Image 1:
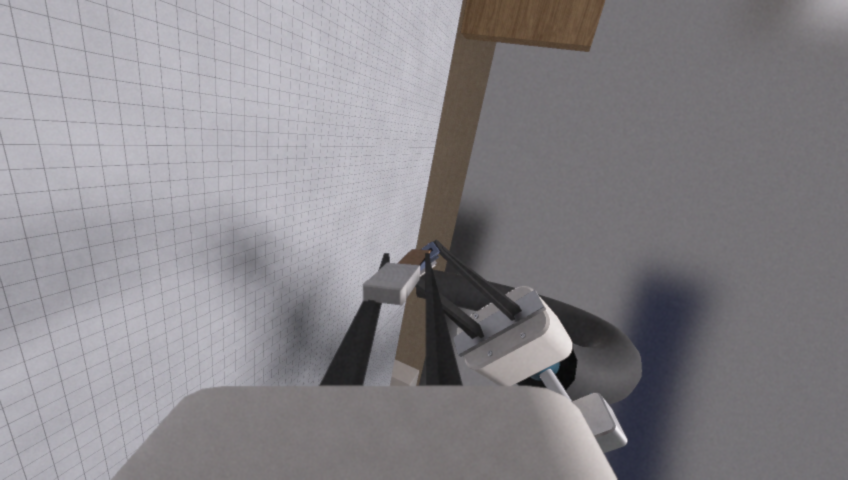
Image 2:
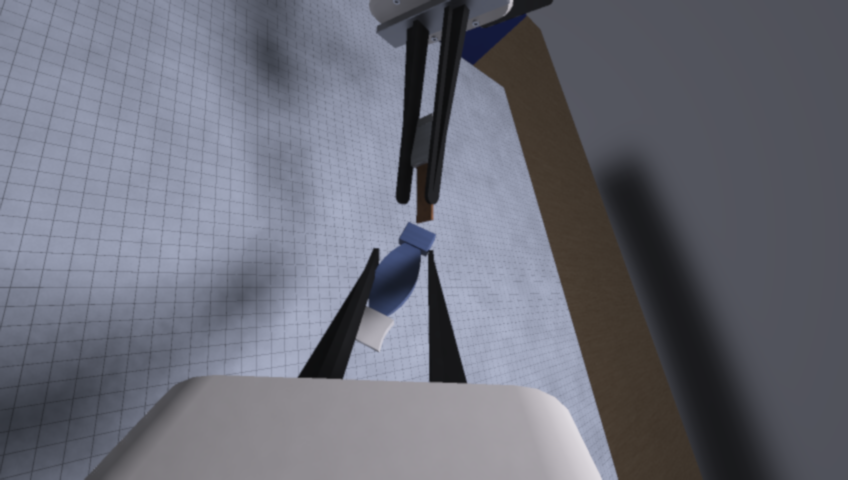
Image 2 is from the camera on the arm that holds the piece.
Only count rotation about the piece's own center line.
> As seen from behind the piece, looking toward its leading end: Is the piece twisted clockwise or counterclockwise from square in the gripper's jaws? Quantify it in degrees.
Clockwise, 3 deg
